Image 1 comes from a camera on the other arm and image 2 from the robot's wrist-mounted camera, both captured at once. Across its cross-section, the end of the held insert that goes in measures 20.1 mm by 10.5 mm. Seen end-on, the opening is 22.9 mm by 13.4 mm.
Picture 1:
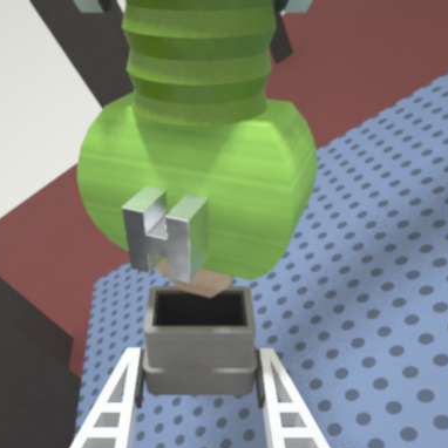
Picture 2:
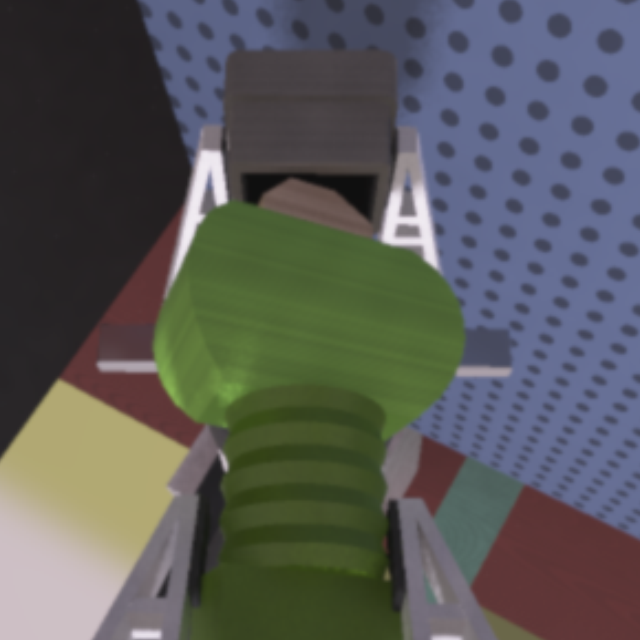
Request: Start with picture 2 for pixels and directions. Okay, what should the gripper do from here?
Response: Turn the held insert 22° counterclockwise, as seen from its tail end. Shift the held insert 0.5 cm away from the camera. Then slide it straight in.
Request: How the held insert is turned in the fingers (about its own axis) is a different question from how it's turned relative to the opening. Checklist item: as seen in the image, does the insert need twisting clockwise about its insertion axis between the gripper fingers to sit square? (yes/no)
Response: No
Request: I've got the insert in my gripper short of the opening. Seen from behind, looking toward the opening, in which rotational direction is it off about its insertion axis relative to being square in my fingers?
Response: Clockwise
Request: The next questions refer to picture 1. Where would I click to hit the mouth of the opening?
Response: (199, 307)
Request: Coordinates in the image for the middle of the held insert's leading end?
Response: (199, 289)
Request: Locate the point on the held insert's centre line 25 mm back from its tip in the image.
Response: (199, 199)
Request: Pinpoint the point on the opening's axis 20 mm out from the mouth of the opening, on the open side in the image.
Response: (199, 239)
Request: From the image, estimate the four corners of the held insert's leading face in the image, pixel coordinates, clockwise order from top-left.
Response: (188, 281), (216, 288), (210, 297), (181, 290)
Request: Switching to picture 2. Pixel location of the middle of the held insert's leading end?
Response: (308, 193)
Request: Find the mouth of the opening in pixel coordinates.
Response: (308, 202)
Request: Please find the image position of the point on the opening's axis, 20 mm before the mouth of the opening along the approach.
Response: (307, 296)
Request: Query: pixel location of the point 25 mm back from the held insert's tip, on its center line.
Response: (306, 317)
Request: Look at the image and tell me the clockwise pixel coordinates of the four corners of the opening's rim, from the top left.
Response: (244, 175), (374, 176), (367, 226), (249, 225)
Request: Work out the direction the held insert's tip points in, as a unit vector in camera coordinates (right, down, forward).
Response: [0.02, -0.95, 0.30]
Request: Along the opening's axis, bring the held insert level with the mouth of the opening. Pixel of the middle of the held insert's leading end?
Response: (308, 183)
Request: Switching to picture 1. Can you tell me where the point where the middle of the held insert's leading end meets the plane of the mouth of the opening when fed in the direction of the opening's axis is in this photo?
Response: (199, 295)
